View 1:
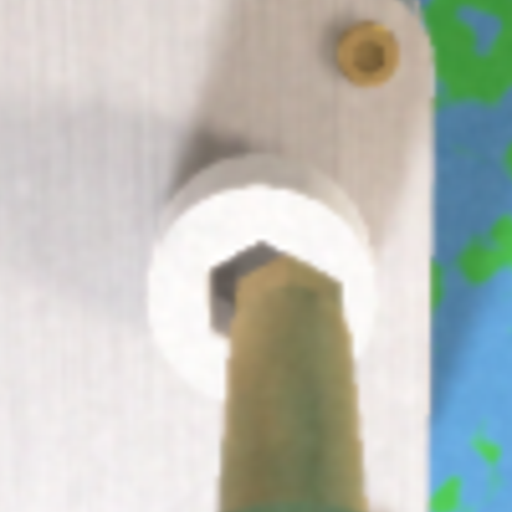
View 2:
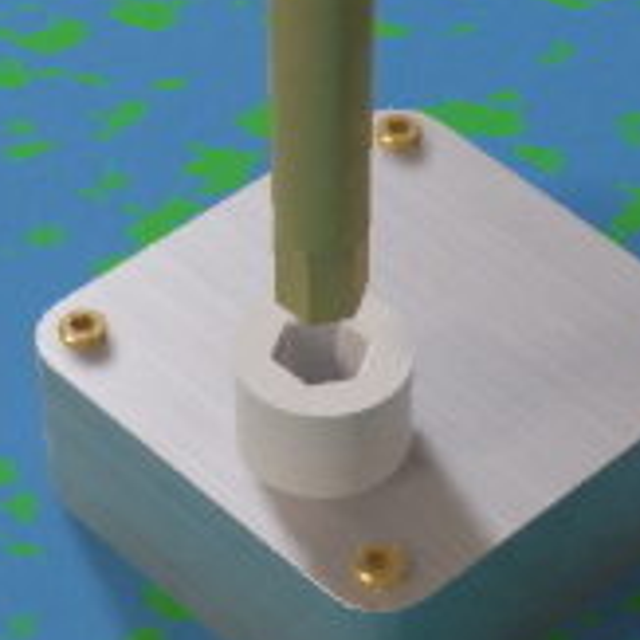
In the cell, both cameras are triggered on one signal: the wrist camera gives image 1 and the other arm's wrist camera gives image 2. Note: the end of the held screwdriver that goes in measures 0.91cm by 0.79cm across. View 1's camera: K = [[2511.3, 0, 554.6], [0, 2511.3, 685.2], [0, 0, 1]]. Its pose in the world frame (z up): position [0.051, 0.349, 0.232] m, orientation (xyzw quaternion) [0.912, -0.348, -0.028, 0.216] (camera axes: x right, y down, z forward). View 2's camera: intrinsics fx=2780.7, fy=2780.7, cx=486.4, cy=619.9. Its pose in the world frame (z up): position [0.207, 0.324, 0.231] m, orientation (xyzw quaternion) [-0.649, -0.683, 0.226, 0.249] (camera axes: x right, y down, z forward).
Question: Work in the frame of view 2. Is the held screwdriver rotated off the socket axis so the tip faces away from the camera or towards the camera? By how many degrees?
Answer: 0°
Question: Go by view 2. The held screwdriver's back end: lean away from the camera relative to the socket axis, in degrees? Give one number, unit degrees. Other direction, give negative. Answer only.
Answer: 0
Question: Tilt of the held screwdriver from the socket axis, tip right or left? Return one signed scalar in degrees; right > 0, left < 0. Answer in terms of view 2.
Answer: 0
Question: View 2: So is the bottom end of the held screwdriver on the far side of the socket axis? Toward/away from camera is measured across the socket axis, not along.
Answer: no
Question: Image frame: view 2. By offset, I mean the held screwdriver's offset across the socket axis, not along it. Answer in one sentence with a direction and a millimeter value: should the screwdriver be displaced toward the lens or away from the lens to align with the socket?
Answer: It should be displaced 3.1 mm away from the lens.
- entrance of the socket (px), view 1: (262, 300)
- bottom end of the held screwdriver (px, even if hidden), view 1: (290, 308)
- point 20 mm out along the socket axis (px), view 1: (260, 375)
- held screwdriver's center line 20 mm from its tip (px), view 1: (291, 388)
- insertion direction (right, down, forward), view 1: [-0.10, -0.41, 0.91]
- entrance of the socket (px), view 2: (322, 349)
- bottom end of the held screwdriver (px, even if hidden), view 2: (321, 298)
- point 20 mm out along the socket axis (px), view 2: (322, 198)
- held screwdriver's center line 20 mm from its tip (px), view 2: (321, 138)
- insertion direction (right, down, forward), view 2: [-0.05, 0.63, 0.77]
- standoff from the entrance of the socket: 10.1 mm
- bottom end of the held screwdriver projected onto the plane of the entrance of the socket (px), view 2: (321, 372)
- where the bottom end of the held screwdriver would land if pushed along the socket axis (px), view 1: (289, 273)
